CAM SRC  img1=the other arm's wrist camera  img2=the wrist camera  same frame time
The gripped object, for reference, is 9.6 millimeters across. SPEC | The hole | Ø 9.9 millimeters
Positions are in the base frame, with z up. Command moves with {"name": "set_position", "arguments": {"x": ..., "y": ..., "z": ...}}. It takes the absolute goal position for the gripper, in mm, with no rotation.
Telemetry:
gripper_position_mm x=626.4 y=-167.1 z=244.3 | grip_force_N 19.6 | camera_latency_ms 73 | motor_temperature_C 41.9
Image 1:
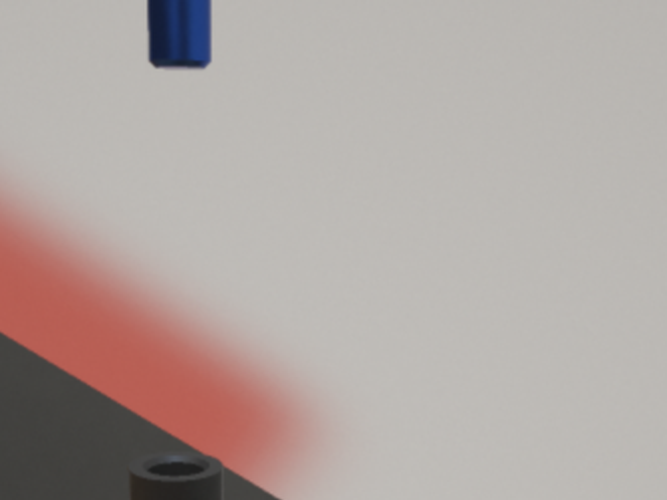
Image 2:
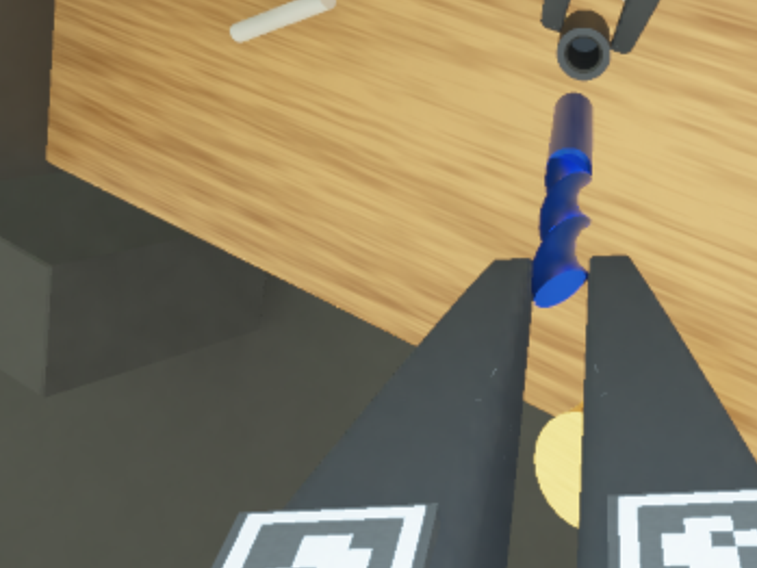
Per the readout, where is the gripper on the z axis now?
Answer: 244.3
